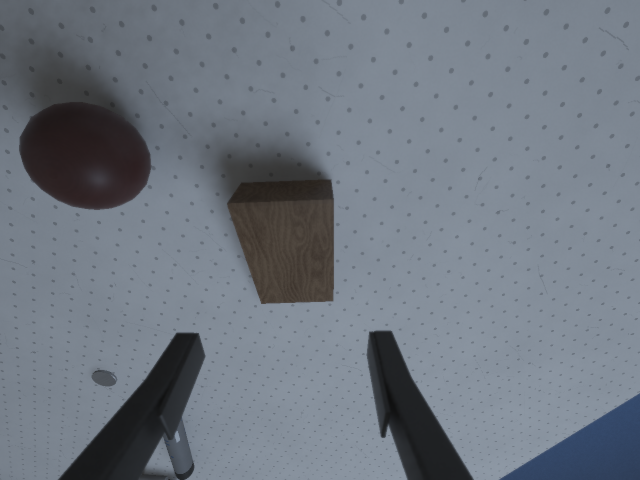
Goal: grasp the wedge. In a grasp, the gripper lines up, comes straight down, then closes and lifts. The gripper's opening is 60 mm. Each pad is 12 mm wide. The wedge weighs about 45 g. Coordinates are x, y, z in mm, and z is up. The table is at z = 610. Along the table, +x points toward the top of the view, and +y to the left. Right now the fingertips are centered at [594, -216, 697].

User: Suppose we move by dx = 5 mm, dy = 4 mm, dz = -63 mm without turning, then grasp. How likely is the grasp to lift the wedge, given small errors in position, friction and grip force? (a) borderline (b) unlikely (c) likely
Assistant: a

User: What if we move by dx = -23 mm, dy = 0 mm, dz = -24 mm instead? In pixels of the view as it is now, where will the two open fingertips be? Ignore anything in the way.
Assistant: [229, 337] and [356, 336]

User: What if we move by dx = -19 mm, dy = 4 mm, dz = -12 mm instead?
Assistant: [211, 351] and [350, 350]

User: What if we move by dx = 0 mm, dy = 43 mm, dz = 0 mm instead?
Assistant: [83, 345] and [249, 343]

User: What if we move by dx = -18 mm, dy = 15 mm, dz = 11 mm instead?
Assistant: [160, 404] and [326, 403]

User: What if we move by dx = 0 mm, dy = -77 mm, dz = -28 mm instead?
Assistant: [395, 293] and [529, 292]

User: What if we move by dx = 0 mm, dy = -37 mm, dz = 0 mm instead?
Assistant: [305, 344] and [470, 342]

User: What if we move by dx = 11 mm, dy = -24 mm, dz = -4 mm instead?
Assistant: [267, 314] and [434, 313]
